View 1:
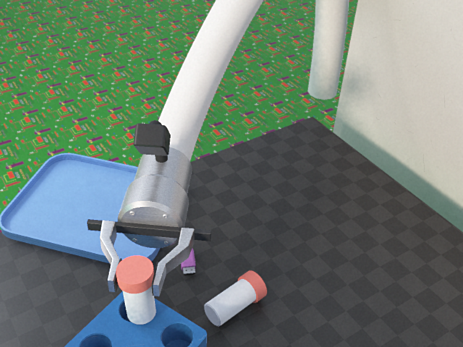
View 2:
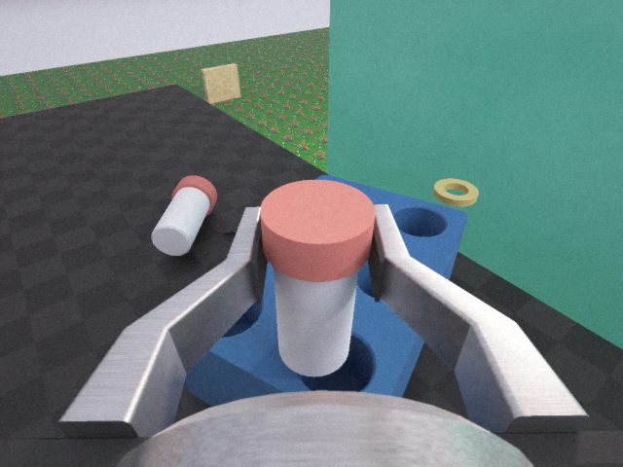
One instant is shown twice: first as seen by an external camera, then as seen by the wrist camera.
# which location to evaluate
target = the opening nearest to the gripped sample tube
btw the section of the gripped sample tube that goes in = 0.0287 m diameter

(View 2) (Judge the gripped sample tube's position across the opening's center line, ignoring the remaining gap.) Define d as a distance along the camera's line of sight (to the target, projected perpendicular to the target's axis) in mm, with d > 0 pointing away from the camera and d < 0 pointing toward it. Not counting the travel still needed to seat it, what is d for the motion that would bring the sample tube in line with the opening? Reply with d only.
-5.2

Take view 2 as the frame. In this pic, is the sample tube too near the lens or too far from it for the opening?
Too far

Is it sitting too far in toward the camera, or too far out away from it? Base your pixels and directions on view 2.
Too far out away from it

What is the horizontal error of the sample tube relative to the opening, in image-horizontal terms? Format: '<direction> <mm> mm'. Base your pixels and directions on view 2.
left 8.7 mm

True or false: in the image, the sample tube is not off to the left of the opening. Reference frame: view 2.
False
